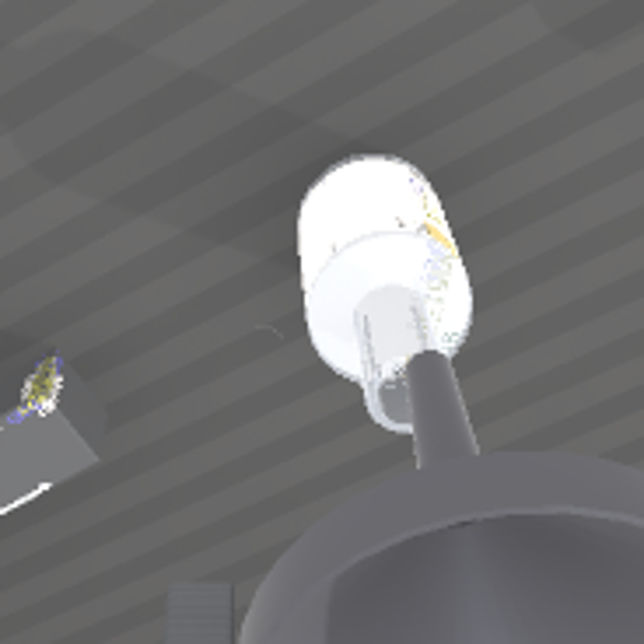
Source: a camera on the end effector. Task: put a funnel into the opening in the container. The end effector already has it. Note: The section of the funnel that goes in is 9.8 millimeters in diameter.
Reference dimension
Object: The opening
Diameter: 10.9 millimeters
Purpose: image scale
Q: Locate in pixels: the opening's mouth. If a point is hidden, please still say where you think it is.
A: (408, 396)
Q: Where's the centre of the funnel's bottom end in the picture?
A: (428, 371)
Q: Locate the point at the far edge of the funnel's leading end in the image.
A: (433, 391)
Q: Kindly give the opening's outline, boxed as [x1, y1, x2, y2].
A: [377, 367, 440, 423]
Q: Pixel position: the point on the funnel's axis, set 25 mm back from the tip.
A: (445, 447)
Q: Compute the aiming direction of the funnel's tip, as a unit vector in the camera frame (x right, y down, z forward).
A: [0.03, -0.58, 0.81]
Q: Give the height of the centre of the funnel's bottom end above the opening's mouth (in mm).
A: 1
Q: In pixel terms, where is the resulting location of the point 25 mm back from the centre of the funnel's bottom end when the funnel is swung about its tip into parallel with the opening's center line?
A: (449, 450)
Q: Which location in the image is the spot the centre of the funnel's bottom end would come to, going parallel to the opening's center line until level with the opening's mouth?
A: (427, 368)
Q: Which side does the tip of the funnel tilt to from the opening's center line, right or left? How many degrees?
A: 1° right
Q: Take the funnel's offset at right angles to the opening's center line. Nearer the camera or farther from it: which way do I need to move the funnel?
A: Farther from it.
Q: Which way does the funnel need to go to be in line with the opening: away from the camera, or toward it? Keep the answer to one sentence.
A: It needs to go away from the camera.
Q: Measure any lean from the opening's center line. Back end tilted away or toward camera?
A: toward
